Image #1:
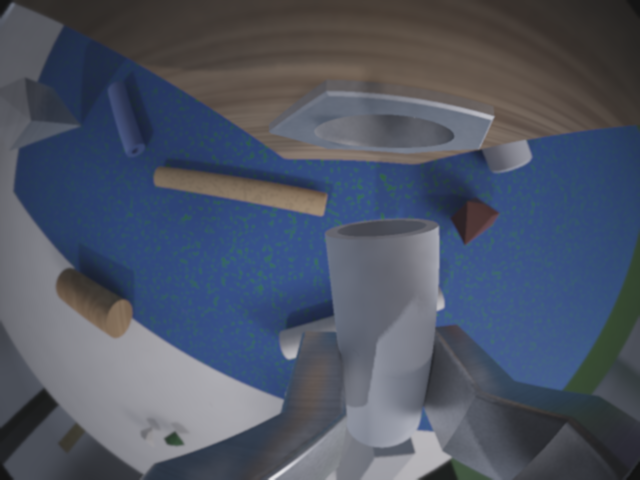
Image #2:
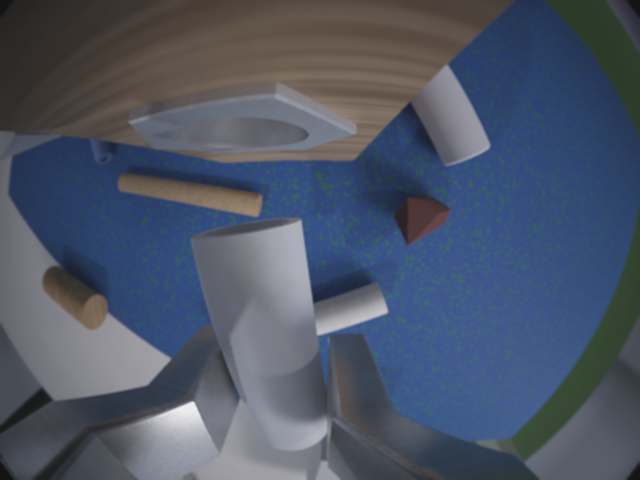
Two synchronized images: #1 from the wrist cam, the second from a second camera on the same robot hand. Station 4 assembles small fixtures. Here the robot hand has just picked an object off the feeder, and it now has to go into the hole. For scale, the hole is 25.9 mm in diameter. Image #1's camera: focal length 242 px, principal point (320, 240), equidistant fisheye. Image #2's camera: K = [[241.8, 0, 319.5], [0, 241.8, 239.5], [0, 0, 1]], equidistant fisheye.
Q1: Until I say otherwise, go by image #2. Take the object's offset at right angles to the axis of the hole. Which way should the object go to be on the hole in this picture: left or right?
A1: left
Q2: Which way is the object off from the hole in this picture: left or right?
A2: right
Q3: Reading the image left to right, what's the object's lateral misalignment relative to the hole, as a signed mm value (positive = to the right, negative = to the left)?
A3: +1.0 mm
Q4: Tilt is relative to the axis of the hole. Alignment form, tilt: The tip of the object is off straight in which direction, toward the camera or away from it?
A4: The tip is off straight by 3.3° away from the camera.
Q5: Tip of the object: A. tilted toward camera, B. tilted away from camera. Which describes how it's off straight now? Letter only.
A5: B
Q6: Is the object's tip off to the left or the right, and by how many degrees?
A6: The left, 7.1°
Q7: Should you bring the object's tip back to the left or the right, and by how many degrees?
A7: The right, 7.1°
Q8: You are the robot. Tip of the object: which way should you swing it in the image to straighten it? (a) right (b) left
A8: a
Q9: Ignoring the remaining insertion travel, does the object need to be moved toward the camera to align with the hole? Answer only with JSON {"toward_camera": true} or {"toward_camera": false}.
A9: {"toward_camera": true}
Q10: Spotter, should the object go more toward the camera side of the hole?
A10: Yes
